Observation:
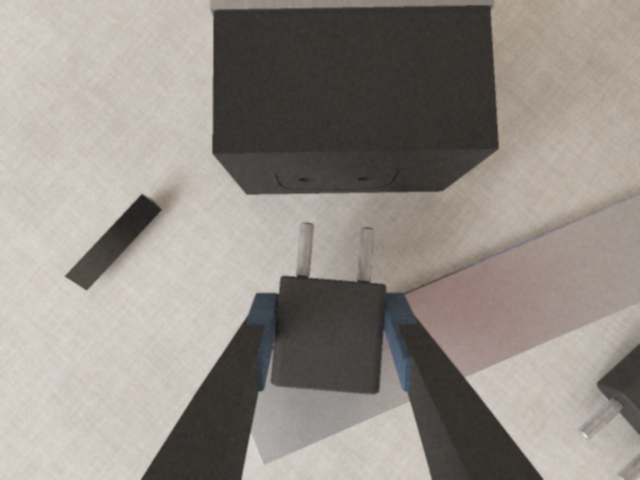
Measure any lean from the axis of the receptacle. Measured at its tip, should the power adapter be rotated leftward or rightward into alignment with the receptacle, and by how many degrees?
Leftward, 6°
